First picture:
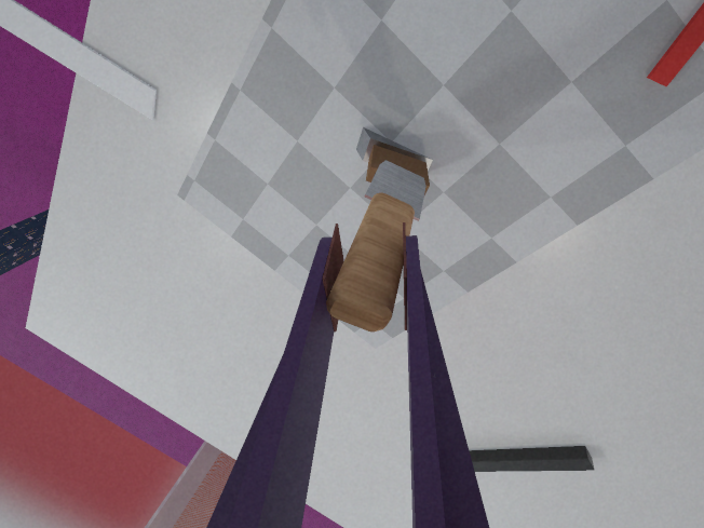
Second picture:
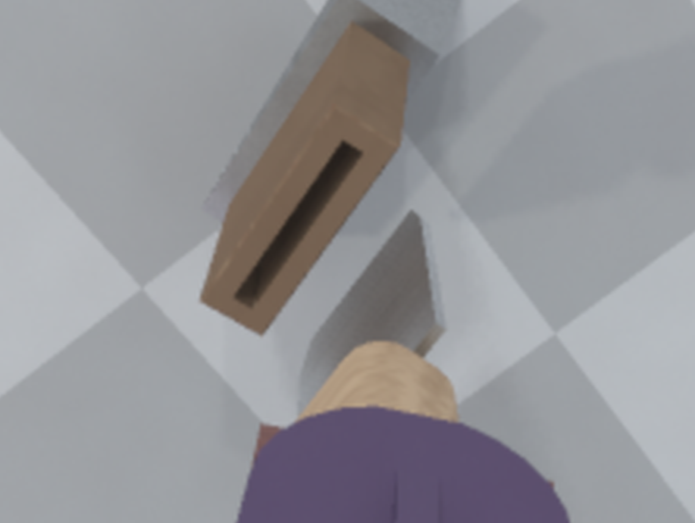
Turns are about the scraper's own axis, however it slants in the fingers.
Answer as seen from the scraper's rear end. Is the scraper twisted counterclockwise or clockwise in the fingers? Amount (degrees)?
24° clockwise
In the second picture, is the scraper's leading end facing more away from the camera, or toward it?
away
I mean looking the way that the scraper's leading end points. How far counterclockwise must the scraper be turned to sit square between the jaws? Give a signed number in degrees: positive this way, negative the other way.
24
